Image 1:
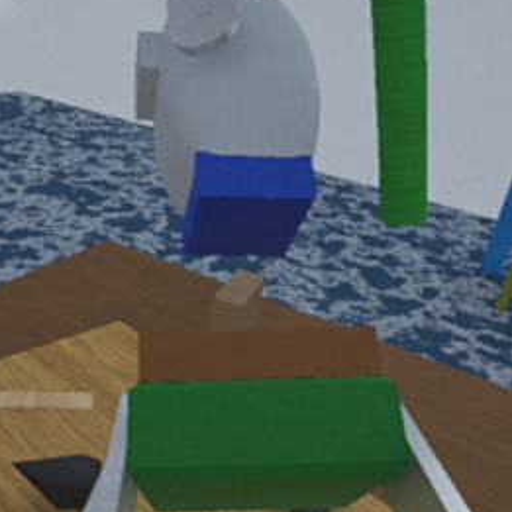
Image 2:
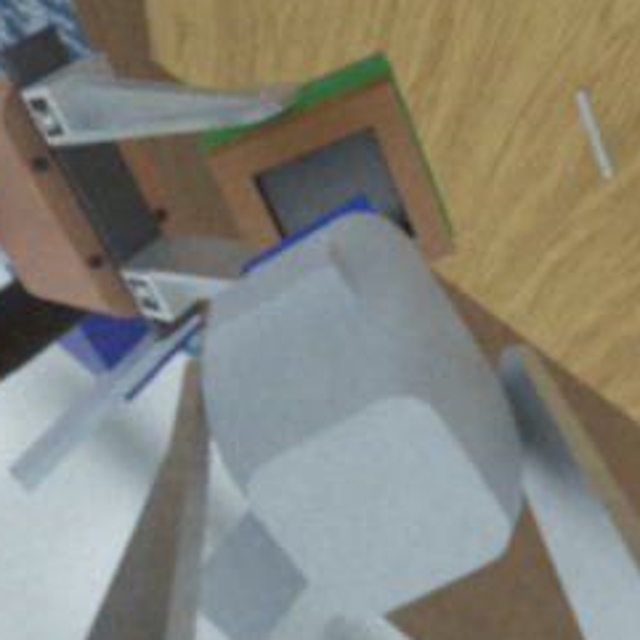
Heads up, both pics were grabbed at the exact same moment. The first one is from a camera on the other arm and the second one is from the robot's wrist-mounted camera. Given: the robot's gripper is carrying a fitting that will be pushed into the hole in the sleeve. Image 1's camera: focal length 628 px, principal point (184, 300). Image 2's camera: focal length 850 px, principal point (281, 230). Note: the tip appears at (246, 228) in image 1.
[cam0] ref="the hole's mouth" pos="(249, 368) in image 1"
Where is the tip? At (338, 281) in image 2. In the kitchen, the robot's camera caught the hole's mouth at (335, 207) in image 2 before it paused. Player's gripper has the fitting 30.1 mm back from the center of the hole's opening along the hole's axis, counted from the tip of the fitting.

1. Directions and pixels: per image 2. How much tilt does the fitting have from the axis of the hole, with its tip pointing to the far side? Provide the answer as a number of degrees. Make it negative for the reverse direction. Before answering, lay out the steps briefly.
Tip at (338, 281)
50 mm back along its center line: (369, 454)
If it were straight, that would be at (373, 469)
The difference has a component of 15.1 px to the near side
At about 6.95 px/mm, that's 15.1 / 6.95 = 2.2 mm
Its back end leans asin(2.2 / 50) = 3° that way, so its tip points to the far side
Final answer: 3
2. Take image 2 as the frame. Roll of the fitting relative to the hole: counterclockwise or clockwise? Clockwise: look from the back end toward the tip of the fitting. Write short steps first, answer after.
Across its tip, its midline runs from (282, 313) to (396, 248)
Matched to the hole, that would run from (277, 305) to (400, 257)
So it's rolled about 9° counterclockwise
Final answer: counterclockwise
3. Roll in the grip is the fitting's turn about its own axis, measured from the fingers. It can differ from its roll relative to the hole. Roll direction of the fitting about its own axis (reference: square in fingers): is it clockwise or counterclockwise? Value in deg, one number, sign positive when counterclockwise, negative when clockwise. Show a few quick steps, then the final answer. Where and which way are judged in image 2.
Across its tip, its midline runs from (282, 313) to (396, 248)
Square in the fingers, that would run from (272, 283) to (405, 279)
So it's rolled about 31° counterclockwise
Final answer: 31
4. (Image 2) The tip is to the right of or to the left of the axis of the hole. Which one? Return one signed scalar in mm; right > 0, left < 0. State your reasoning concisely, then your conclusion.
Tip at (338, 281), hole at (335, 207)
Gap along the axis ≈ 30.1 mm
Pushed straight in, it lands at (326, 216)
Its miss has a component of 10.1 px left
Scale that way ≈ 4.92 px/mm
Offset = 10.1 / 4.92 = 2.1 mm
Final answer: -2.1
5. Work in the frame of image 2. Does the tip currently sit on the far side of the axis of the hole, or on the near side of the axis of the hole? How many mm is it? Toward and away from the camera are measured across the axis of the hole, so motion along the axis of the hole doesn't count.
1.7 mm to the far side
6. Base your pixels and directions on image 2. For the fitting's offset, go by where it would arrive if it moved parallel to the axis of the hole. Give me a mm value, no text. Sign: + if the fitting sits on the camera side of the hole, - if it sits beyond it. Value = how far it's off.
-1.7
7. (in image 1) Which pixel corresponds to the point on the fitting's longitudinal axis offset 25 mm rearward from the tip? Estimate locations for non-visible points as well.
(234, 135)
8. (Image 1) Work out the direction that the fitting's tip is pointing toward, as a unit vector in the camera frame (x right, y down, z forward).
[0.06, 0.90, -0.43]
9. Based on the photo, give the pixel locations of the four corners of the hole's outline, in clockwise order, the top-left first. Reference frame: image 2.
(253, 176), (370, 128), (414, 236), (301, 280)
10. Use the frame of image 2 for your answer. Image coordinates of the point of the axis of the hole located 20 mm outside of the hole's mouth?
(343, 246)
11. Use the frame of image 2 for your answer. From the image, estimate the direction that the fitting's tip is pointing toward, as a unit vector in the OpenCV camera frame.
[-0.01, -0.35, 0.94]
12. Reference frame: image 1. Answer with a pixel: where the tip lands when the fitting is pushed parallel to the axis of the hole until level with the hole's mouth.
(256, 364)
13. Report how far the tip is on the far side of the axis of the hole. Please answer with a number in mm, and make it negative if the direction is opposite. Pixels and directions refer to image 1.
-2.2
